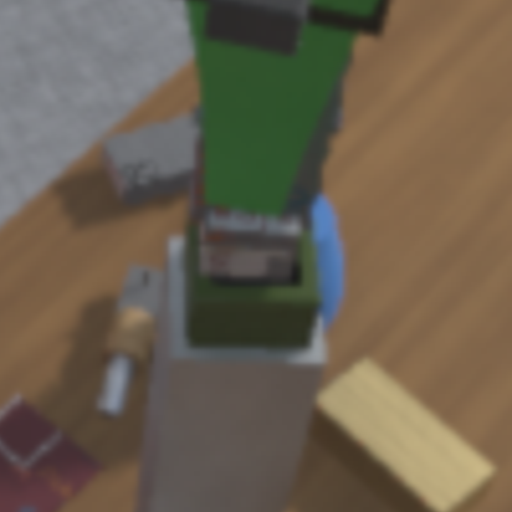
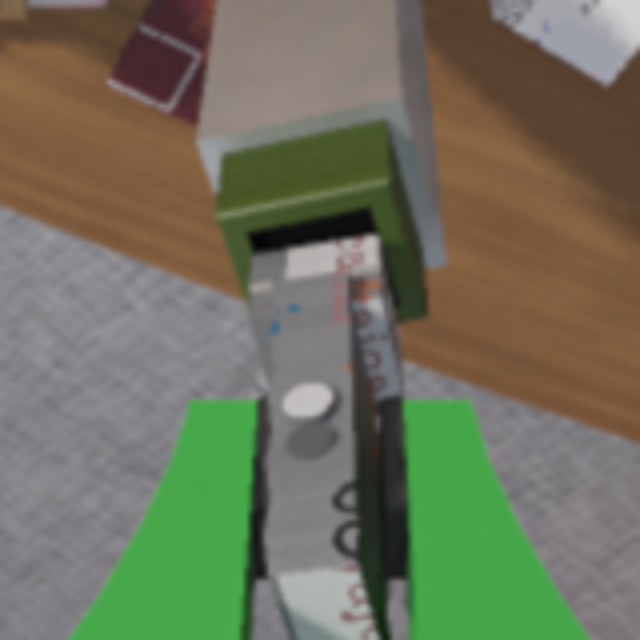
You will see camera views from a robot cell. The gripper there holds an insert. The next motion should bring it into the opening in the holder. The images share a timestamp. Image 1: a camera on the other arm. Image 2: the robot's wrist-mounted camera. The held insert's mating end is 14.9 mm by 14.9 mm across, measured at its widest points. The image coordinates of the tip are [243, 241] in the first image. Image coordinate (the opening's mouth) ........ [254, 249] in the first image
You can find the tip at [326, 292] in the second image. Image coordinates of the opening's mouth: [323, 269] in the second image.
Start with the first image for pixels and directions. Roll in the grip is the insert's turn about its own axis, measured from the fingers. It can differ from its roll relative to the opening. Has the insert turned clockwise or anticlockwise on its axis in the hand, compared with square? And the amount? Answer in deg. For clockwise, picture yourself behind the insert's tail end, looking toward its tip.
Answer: 11 deg anticlockwise

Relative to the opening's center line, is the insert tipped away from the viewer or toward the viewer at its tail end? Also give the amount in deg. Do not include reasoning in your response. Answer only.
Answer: 1 deg toward

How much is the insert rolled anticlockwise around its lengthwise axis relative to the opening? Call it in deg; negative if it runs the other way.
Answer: -3

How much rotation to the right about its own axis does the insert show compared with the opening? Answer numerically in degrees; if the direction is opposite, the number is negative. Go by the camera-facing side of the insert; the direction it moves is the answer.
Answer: -3
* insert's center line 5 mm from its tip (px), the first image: [247, 223]
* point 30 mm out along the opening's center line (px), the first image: [277, 130]
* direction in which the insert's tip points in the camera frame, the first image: [0.01, 0.60, 0.80]
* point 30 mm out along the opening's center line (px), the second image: [322, 438]
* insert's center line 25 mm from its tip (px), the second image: [329, 432]
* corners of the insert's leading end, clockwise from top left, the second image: [255, 255], [374, 235], [395, 328], [281, 347]
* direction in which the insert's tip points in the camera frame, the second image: [-0.03, -0.45, 0.90]
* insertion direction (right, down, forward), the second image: [-0.01, -0.45, 0.89]
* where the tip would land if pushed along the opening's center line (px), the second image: [327, 282]
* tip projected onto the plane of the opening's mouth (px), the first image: [242, 248]

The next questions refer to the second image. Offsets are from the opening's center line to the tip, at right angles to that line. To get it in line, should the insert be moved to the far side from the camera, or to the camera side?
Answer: To the camera side, 1.9 mm.
